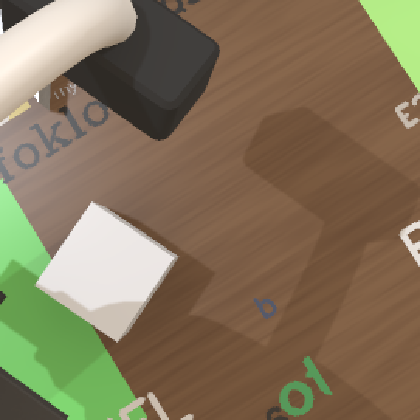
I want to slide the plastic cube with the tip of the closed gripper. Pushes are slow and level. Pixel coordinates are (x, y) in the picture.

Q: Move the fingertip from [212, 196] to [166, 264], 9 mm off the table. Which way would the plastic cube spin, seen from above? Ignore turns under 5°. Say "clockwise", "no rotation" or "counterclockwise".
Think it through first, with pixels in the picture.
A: In the picture, it goes mostly down.
The center of mass is at [110, 270].
The push's line passes right of the center of mass.
Pushing down, right of the center of mass, turns it clockwise.
Answer: clockwise
